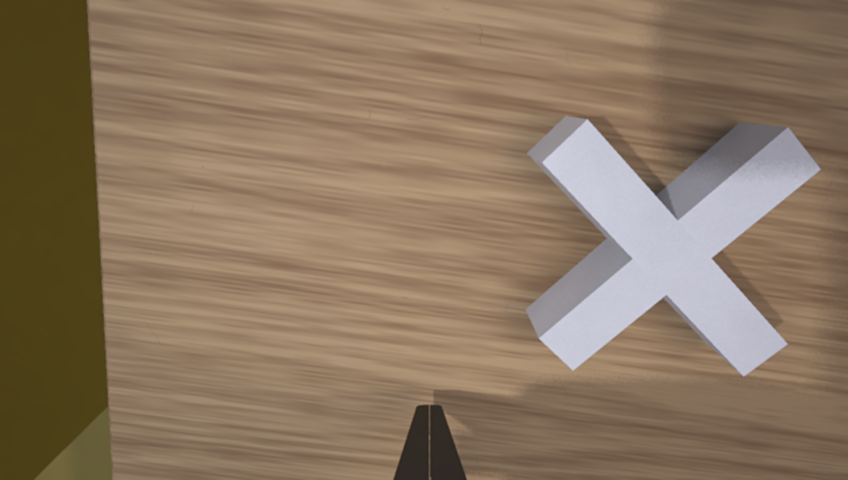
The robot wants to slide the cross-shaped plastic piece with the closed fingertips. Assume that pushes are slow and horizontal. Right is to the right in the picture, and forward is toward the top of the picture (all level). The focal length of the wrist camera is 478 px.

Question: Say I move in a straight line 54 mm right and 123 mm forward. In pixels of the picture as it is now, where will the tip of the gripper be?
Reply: (612, 61)

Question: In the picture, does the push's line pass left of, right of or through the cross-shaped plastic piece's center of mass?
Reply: Left of it

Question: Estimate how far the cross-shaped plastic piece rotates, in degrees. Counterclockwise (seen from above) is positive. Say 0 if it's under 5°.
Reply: -31

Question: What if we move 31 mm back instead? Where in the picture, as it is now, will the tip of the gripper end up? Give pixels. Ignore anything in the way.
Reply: (428, 478)

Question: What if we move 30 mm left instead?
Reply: (350, 410)

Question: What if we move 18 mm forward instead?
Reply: (429, 369)

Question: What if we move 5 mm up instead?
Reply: (429, 419)
